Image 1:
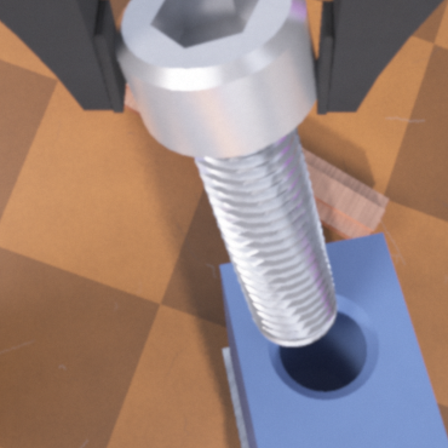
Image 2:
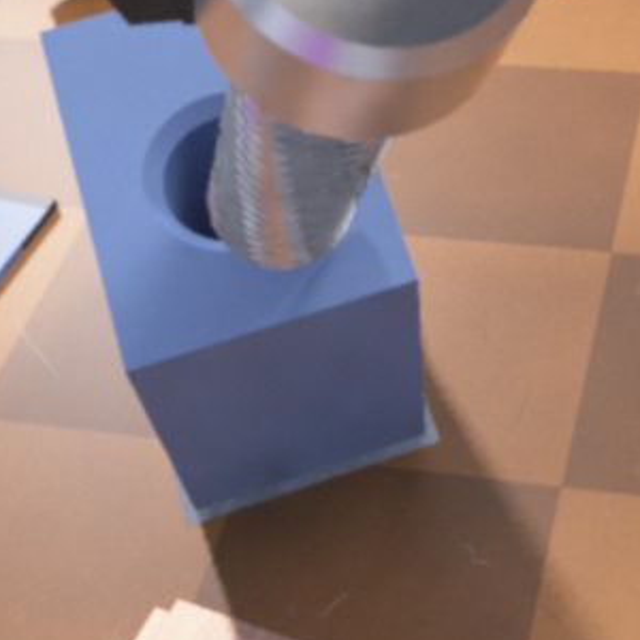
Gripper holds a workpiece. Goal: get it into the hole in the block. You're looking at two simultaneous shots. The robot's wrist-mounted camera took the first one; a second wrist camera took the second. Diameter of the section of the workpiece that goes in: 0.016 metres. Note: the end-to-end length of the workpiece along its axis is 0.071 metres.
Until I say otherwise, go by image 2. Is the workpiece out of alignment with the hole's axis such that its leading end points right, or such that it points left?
Left
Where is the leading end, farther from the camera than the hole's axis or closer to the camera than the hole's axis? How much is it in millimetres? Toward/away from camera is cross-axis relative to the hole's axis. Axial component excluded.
Closer, 7 mm
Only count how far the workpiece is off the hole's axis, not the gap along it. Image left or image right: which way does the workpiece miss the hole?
Image right
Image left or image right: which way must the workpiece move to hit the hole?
Image left
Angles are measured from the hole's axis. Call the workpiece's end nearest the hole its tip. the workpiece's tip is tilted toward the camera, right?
no
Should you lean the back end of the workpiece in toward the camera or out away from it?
away
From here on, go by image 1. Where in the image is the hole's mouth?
(323, 344)
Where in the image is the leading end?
(295, 310)
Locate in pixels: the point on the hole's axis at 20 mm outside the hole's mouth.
(330, 304)
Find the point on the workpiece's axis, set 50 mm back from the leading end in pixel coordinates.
(240, 126)
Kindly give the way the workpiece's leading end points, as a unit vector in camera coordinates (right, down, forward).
[0.17, 0.64, 0.75]
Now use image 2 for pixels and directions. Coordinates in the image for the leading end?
(279, 202)
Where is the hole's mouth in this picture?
(232, 168)
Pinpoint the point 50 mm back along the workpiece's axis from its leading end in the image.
(341, 24)
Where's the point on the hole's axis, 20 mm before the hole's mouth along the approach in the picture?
(209, 77)
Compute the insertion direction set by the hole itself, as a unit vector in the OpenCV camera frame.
[-0.01, 0.50, 0.87]
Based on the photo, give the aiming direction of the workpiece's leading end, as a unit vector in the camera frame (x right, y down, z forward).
[-0.21, 0.34, 0.92]
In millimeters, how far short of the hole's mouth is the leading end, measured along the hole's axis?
2 mm
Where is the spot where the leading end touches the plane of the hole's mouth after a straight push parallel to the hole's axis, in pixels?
(280, 210)
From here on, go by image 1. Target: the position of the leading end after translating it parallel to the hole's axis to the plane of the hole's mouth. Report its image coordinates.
(295, 314)
